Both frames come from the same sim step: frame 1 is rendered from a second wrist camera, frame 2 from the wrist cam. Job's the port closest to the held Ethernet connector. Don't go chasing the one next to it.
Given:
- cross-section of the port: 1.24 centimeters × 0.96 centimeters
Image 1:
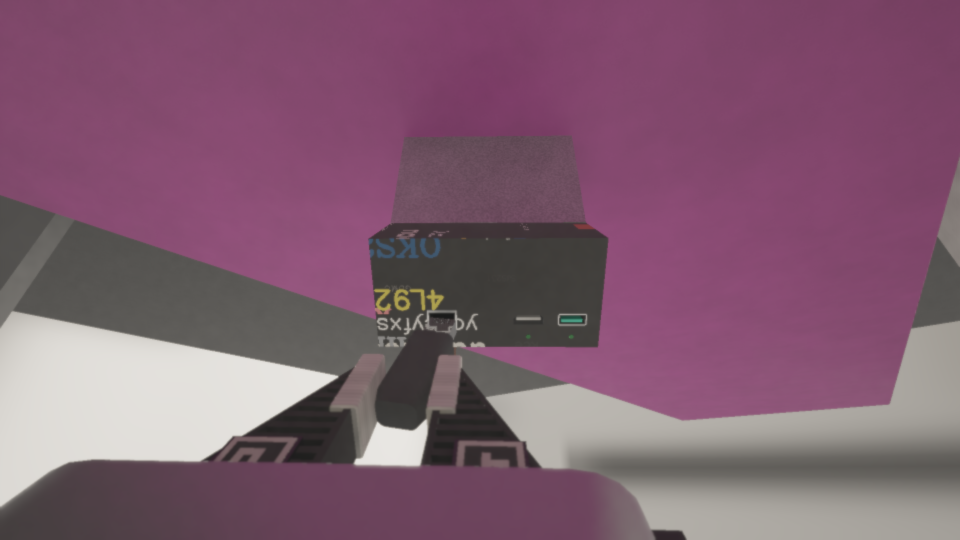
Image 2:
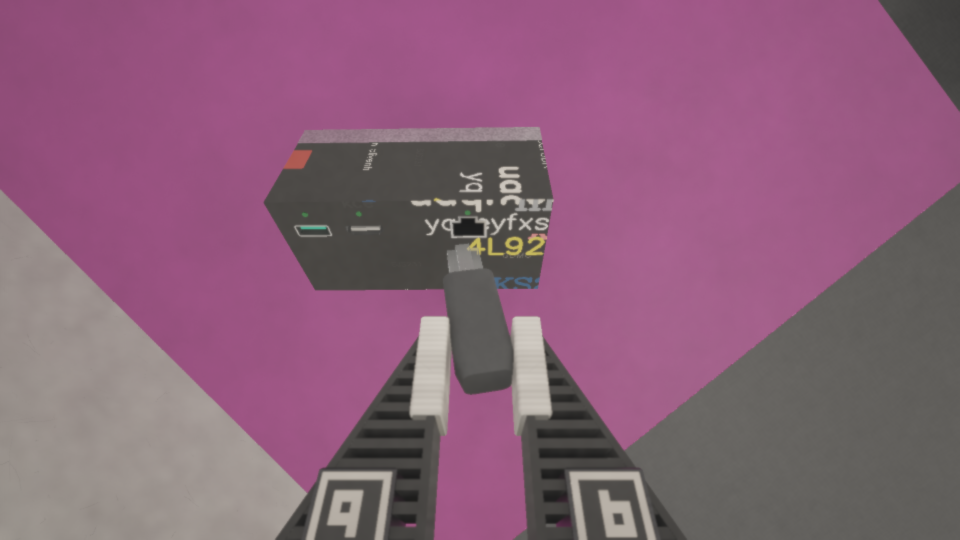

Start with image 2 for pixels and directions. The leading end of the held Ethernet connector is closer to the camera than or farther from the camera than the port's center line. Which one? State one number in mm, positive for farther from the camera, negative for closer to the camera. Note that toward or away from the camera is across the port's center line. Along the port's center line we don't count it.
2.8
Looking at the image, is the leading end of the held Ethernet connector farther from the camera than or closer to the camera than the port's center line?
farther
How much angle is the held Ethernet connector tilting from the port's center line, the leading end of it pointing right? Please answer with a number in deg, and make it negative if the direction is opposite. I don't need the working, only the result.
-9
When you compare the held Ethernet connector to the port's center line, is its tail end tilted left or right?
right
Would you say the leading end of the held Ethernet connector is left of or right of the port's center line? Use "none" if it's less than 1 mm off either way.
left
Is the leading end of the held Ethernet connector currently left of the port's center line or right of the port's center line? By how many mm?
1.9 mm left
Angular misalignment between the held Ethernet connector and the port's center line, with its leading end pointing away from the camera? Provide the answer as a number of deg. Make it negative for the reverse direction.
7
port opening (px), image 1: (442, 319)
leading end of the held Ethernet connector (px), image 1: (443, 324)
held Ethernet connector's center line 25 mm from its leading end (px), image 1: (425, 359)
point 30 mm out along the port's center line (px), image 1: (432, 351)
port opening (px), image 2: (468, 229)
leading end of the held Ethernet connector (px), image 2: (462, 255)
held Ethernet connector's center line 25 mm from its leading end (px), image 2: (472, 304)
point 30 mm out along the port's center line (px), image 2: (466, 290)
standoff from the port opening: 11.3 mm
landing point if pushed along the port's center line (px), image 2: (463, 234)
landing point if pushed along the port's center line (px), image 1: (446, 314)
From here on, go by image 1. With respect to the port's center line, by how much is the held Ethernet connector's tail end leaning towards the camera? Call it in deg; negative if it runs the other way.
-9
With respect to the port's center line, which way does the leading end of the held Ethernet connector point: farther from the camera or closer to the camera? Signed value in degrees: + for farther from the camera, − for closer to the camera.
-9
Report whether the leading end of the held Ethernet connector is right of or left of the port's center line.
right
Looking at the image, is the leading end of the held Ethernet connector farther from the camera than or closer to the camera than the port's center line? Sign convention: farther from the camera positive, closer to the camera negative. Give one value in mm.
-3.1
